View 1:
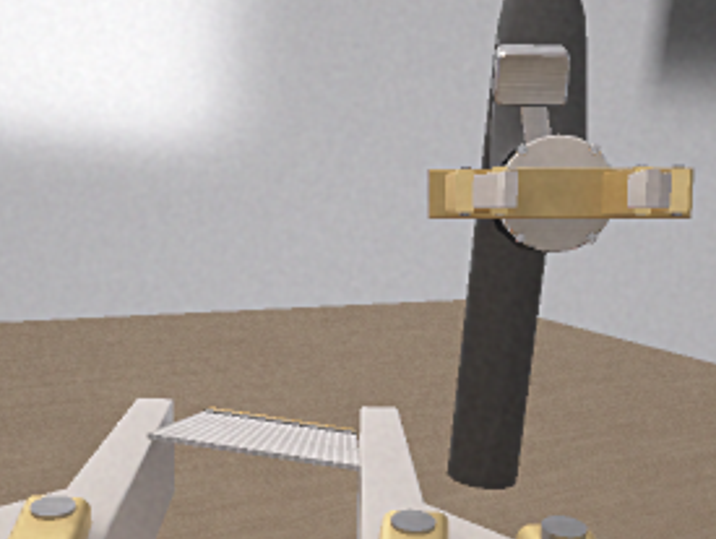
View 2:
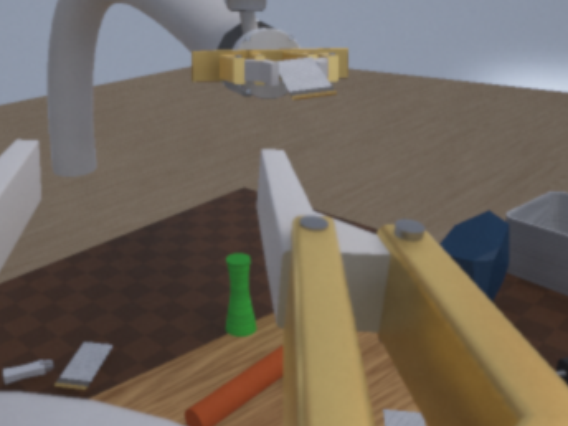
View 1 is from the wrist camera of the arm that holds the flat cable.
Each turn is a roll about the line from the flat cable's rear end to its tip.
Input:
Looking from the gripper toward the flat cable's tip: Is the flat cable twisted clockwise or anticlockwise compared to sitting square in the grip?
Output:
clockwise

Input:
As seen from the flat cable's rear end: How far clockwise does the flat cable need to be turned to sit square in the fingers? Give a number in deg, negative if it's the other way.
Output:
-6.4
